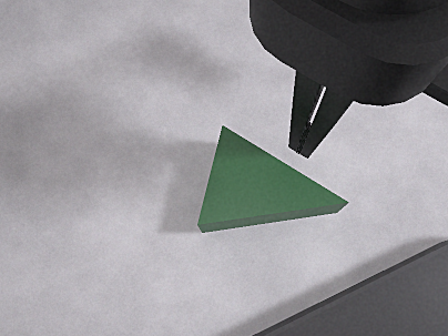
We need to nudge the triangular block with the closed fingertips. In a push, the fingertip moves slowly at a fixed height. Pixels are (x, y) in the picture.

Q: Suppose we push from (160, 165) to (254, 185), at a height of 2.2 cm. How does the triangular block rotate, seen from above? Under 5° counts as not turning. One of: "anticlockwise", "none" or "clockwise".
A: none
